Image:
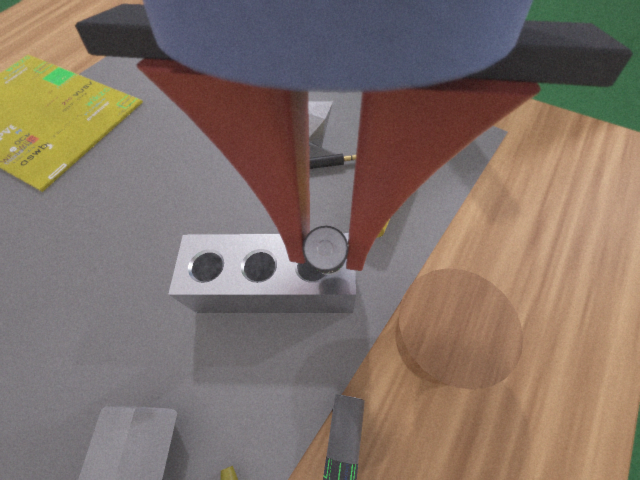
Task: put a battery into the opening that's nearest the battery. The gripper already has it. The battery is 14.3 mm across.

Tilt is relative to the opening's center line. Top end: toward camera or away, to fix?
away
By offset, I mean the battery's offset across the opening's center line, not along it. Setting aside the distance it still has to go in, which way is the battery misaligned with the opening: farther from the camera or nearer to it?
Nearer
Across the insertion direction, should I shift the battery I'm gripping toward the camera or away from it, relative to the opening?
I should shift it away from the camera.
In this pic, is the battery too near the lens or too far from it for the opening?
Too near
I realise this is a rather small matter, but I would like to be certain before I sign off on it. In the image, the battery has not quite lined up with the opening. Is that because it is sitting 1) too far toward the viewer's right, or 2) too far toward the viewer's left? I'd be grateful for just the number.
1
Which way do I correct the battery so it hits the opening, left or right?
left
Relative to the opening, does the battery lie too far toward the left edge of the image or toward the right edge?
It lies too far toward the right edge.
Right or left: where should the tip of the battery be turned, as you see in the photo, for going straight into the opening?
left
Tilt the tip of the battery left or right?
Left
